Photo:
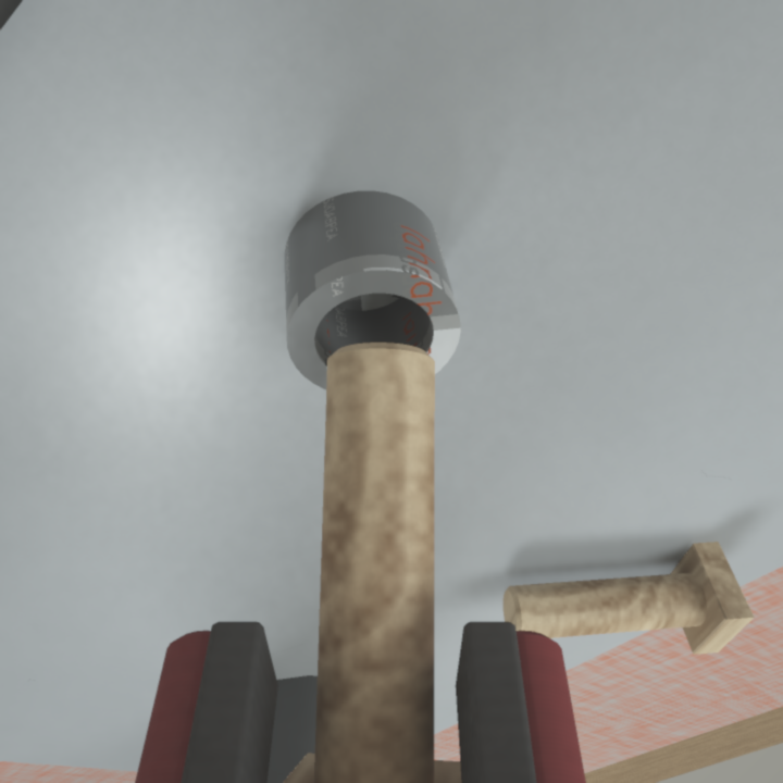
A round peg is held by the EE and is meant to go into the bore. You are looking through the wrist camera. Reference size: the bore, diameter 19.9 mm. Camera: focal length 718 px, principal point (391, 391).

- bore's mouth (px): (374, 339)
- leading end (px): (381, 354)
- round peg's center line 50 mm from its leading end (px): (375, 693)
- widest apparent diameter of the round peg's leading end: 91 px
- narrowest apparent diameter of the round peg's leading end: 23 px
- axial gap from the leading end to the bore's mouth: 6.4 mm
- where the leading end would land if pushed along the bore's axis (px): (377, 326)
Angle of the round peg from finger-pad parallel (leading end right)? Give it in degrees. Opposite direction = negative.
1
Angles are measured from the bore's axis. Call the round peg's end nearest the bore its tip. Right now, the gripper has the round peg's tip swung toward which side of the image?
Right
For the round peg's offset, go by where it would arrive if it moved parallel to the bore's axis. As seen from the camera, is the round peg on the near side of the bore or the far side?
near
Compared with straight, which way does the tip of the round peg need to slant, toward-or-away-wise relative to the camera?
Away from the camera
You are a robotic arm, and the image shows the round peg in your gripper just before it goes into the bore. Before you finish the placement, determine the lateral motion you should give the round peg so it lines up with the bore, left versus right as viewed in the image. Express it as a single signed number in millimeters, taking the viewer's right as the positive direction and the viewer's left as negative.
-0.7 mm
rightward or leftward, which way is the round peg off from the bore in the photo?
rightward
